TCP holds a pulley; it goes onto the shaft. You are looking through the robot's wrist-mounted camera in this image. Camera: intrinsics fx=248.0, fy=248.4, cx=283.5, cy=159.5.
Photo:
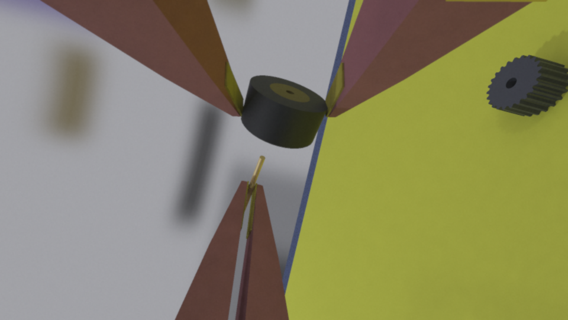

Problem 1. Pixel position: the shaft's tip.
(262, 157)
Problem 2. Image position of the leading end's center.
(277, 127)
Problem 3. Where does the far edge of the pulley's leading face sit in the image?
(283, 114)
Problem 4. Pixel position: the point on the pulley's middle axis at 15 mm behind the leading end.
(286, 103)
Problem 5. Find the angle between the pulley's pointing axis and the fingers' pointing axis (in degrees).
50.7
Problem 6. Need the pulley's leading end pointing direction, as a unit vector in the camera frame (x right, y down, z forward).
[-0.31, 0.79, 0.52]
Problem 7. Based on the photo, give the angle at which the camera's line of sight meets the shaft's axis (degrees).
50.0
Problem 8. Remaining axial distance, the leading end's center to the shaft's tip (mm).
25 mm
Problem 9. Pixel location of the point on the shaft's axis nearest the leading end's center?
(274, 126)
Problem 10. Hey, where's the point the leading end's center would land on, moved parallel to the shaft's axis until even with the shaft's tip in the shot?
(265, 158)
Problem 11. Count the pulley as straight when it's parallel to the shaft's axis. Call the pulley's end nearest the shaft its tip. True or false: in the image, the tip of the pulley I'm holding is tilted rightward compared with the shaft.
True
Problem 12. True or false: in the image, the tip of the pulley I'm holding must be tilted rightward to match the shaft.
False
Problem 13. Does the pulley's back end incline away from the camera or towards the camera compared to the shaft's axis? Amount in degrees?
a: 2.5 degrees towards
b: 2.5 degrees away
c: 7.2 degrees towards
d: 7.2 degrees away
d
